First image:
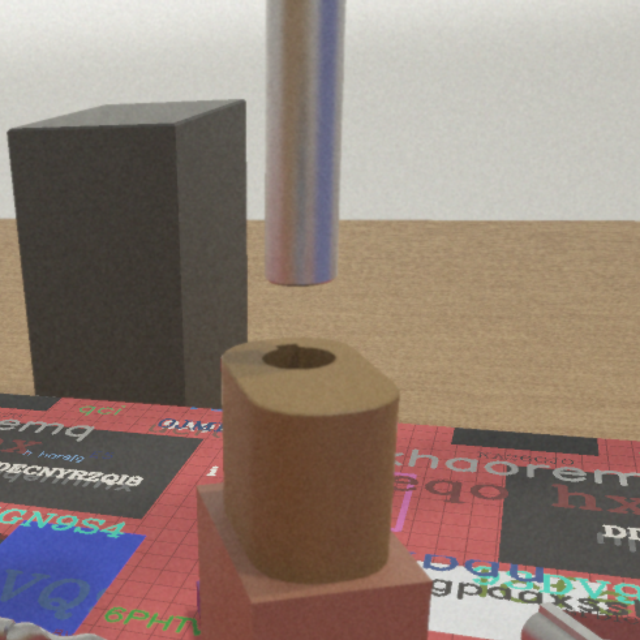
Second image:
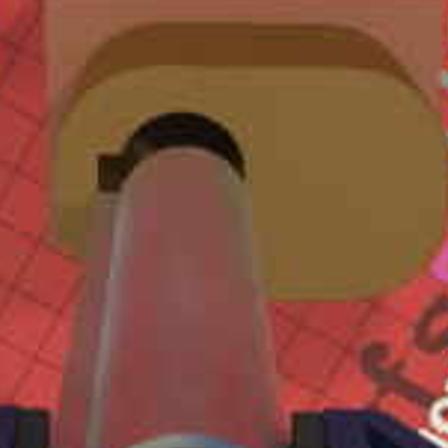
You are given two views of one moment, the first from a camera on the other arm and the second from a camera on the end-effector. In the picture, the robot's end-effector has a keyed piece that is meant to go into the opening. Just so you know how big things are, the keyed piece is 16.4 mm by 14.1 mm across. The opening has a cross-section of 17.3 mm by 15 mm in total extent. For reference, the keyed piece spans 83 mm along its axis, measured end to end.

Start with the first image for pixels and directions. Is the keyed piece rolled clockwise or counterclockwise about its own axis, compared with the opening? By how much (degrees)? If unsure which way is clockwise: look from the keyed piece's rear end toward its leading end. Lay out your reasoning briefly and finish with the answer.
Across its leading end, its midline runs from (269, 281) to (332, 275)
Matched to the opening, that would run from (269, 281) to (332, 275)
So it's rolled about 0°
So: 0°
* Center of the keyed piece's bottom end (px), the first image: (300, 278)
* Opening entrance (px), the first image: (298, 358)
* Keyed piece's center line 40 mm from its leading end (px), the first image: (304, 57)
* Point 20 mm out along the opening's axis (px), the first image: (300, 260)
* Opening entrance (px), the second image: (181, 174)
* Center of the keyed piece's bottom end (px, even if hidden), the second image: (183, 208)
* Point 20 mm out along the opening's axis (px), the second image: (181, 217)
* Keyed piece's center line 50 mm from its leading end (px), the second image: (185, 364)
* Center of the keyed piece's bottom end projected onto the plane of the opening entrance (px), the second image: (183, 174)
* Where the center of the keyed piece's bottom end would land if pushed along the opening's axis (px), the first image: (299, 358)
